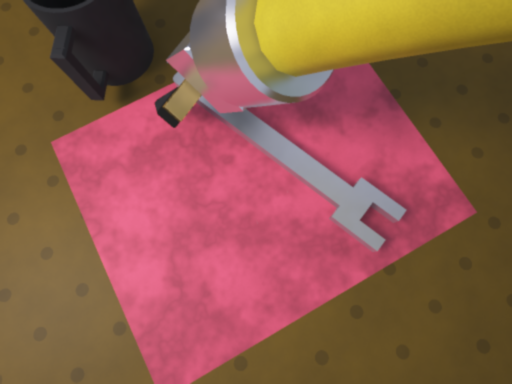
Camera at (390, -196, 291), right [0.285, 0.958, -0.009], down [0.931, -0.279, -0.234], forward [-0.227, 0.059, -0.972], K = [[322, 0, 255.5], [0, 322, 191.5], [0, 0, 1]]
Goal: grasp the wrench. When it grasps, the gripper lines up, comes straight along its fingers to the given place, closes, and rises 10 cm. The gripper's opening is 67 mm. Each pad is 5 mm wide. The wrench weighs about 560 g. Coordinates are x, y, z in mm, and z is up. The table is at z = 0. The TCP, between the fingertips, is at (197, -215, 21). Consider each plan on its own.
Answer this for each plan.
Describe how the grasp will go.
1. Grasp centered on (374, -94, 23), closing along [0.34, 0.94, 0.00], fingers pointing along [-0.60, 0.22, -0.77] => The fingers miss it, and close on air.
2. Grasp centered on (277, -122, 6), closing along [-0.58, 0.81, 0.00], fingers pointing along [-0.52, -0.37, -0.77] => A finger hits the wrench on the way in.
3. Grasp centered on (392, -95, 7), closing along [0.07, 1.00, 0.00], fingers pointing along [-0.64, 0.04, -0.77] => It swings in the fingers, since they grip too far from its center of mass.
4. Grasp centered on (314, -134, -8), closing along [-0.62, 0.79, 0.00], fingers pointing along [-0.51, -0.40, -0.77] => A finger hits the table on the way in.
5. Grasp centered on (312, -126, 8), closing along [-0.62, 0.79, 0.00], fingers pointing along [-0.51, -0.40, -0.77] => It's held firmly, and lifts cleanly.
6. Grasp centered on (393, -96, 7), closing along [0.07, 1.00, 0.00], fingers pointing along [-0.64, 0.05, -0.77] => It swings in the fingers, since they grip too far from its center of mass.
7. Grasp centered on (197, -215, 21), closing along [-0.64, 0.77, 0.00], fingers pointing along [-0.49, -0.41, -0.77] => The fingers miss it, and close on air.
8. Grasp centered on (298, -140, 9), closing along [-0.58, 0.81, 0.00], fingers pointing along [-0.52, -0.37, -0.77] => It's held firmly, and lifts cleanly.
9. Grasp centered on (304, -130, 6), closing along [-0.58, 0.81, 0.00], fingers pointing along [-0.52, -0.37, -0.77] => It's held firmly, and lifts cleanly.
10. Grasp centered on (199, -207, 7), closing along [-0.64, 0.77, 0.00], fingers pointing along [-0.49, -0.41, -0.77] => It swings in the fingers, since they grip too far from its center of mass.
